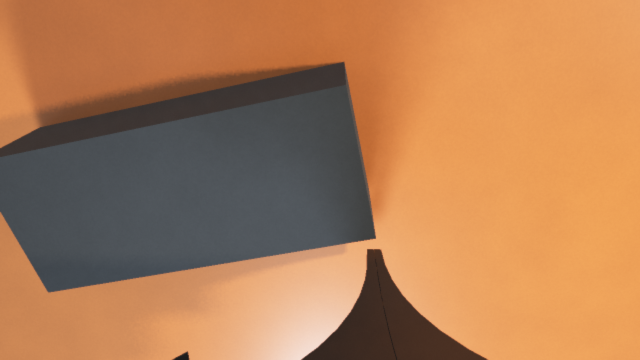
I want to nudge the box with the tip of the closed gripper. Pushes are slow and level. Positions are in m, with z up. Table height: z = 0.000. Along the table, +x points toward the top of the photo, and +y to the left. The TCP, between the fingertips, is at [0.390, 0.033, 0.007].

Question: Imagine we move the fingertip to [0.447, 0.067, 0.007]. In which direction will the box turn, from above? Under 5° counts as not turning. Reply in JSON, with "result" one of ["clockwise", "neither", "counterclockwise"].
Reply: {"result": "counterclockwise"}

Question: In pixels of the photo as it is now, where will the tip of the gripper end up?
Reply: [263, 83]

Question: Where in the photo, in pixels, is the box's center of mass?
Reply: [194, 178]

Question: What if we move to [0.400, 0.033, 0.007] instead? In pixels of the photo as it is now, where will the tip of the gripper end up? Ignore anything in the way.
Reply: [375, 229]

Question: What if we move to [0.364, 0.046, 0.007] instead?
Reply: [335, 313]

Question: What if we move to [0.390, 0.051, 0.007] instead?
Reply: [320, 253]

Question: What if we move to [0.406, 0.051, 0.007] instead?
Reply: [319, 211]

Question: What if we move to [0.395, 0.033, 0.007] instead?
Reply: [374, 243]
